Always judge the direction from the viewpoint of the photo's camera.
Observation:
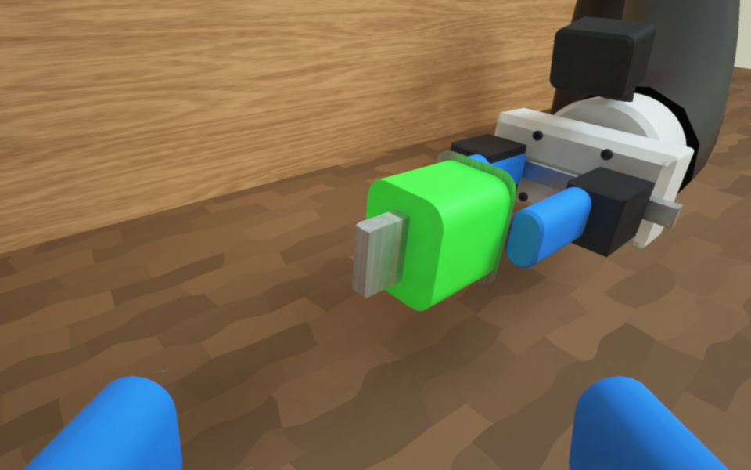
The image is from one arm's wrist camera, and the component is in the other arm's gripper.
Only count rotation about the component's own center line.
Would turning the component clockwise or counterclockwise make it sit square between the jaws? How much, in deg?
counterclockwise, 1°
